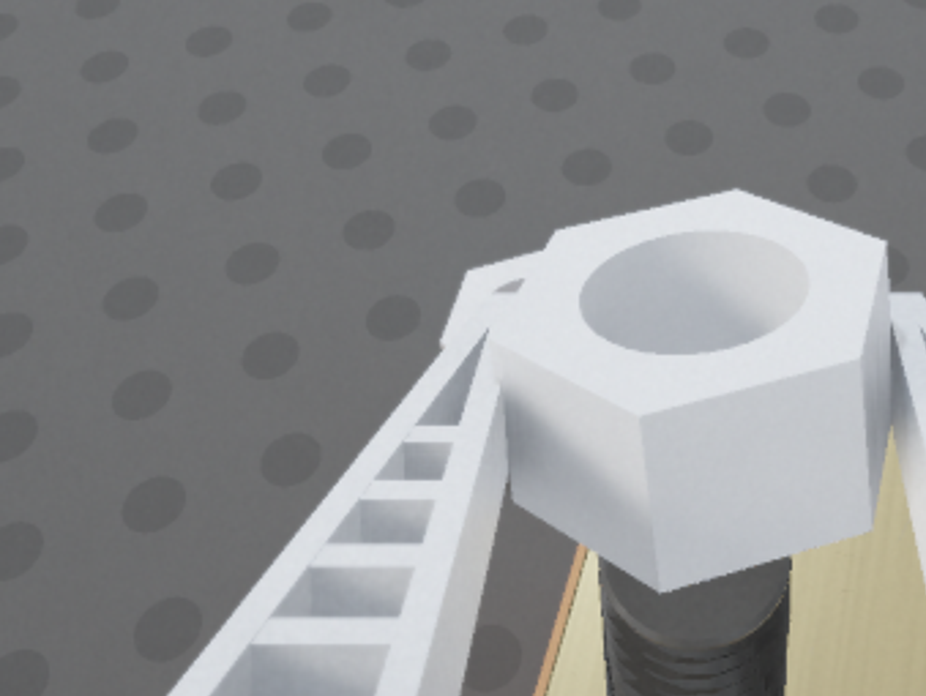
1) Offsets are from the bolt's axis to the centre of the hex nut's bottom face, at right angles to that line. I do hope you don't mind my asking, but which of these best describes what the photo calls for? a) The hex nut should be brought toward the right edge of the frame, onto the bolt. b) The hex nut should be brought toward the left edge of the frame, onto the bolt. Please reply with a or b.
b

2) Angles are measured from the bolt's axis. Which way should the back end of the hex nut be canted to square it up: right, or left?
It should be canted right.

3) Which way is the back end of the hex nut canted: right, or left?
It's canted left.

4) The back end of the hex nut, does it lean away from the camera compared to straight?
Yes

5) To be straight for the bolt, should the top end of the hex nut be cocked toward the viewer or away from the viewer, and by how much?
Toward the viewer, 21.0°

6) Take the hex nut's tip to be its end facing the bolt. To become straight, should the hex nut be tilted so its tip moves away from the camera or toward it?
It should be tilted so its tip moves away from the camera.
